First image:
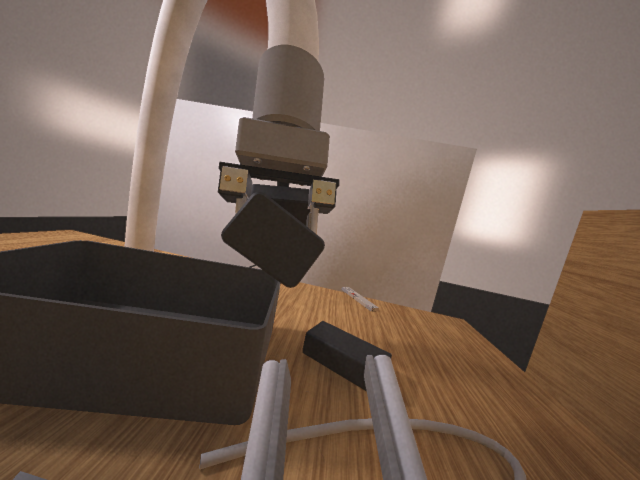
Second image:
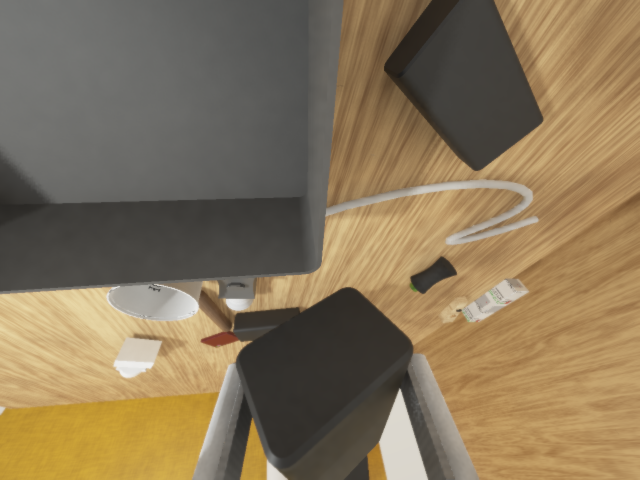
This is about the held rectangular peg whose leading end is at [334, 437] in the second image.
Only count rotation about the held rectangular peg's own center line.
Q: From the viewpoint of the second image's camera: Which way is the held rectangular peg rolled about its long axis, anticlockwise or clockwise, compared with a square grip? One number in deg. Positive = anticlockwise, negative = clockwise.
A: +32
